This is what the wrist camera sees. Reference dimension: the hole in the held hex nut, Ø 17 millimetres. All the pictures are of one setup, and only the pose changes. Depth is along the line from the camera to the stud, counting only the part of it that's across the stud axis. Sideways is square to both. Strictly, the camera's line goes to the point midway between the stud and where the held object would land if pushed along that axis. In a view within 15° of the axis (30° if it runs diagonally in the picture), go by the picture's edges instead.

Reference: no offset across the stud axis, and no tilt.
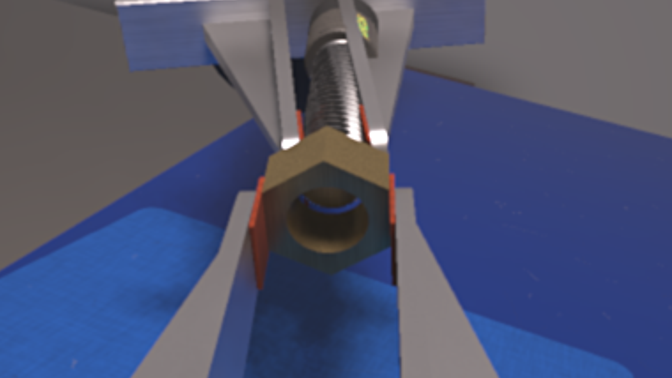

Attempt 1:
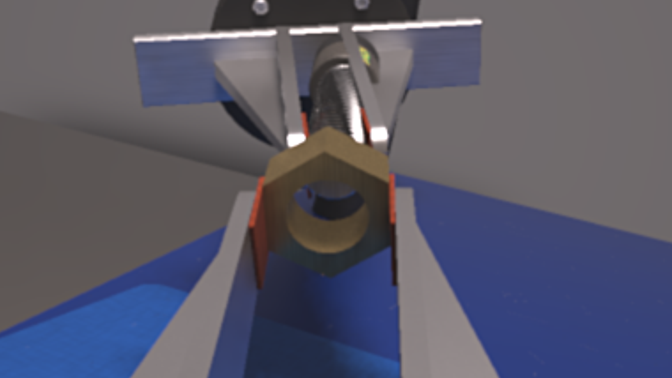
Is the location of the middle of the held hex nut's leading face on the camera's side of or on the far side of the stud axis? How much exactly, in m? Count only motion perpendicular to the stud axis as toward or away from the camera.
0.000 m

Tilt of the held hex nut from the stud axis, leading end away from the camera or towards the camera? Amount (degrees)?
1° towards

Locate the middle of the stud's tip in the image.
[333, 170]

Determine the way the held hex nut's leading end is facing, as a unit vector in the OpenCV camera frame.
[-0.05, -0.36, 0.93]

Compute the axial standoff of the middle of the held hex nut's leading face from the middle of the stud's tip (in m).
0.009

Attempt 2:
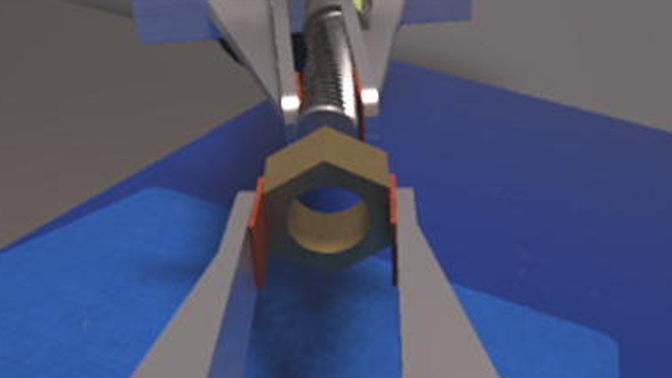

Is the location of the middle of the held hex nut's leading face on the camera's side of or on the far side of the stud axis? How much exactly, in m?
0.000 m

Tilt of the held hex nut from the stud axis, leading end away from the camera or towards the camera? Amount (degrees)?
1° away

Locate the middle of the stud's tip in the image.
[326, 134]

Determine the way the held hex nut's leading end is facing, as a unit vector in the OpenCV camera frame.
[-0.08, -0.49, 0.87]

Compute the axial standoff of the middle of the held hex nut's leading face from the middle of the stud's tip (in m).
0.020

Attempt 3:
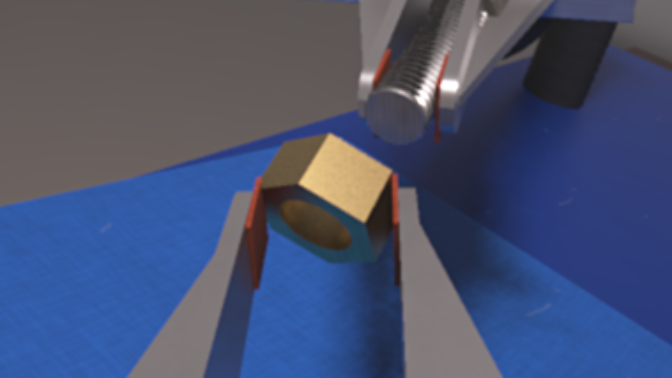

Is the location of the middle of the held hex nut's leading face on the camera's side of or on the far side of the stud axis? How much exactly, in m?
0.006 m to the far side

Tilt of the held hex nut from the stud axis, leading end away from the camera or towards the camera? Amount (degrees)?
17° towards

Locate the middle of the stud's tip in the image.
[393, 118]

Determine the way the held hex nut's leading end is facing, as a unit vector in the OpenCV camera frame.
[0.39, -0.71, 0.58]

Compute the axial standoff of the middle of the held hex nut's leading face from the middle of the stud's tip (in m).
0.019

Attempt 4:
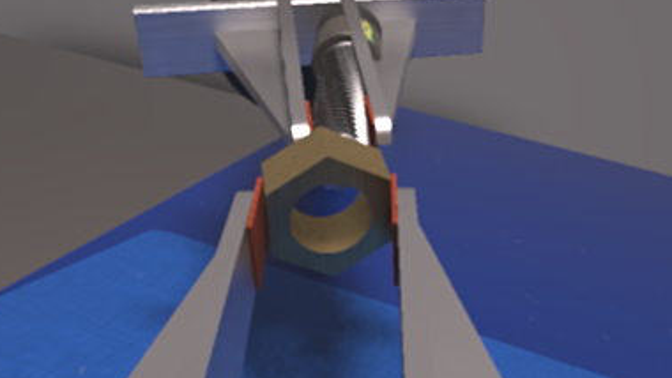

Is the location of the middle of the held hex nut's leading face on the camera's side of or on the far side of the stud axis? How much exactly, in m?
0.001 m to the camera's side

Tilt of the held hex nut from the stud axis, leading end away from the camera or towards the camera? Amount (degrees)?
2° away

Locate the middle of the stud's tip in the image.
[337, 163]

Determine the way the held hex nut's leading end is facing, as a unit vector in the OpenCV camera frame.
[-0.22, -0.43, 0.87]

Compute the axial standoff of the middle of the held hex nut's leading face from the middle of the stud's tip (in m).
0.011

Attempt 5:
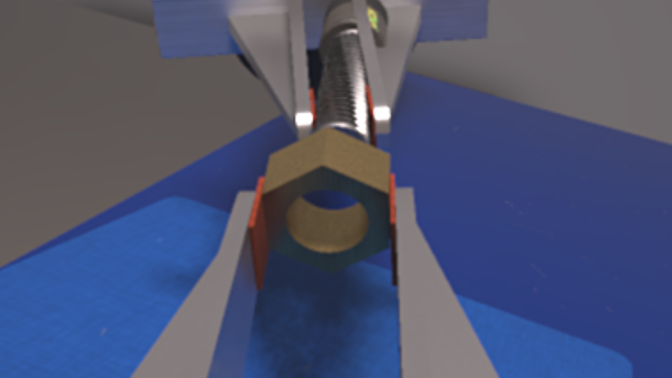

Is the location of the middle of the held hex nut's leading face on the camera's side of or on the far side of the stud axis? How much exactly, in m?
0.006 m to the camera's side

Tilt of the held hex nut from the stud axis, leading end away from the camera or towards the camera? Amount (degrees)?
4° towards

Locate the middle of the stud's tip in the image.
[338, 150]

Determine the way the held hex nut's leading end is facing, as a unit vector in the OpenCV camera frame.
[-0.01, -0.55, 0.83]

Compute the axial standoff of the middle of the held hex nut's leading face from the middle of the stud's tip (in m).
0.022

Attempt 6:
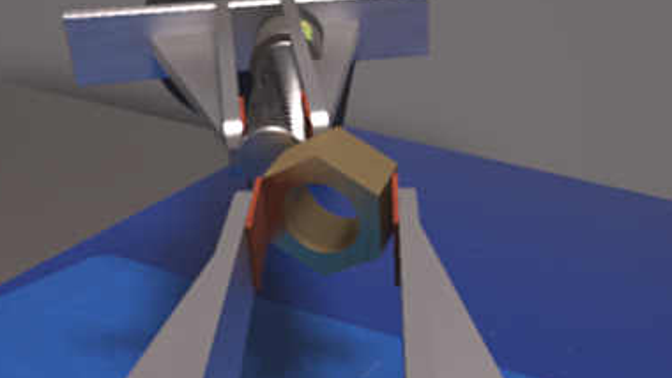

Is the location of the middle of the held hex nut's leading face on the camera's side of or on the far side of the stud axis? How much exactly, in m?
0.002 m to the far side

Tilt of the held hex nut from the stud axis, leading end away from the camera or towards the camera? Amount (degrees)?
4° towards

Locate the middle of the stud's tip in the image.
[272, 159]

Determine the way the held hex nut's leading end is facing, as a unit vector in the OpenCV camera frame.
[0.26, -0.42, 0.87]

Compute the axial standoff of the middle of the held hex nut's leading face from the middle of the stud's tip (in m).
0.006

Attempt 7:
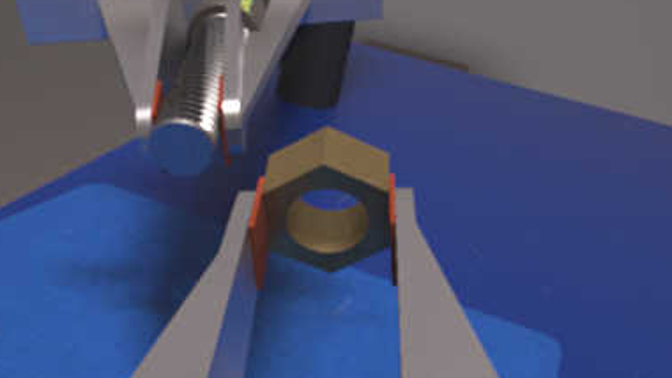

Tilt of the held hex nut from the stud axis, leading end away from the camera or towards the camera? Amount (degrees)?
2° towards

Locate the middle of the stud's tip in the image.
[181, 149]

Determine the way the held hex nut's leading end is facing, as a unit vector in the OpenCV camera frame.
[-0.03, -0.54, 0.84]

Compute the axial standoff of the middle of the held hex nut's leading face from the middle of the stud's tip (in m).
0.010
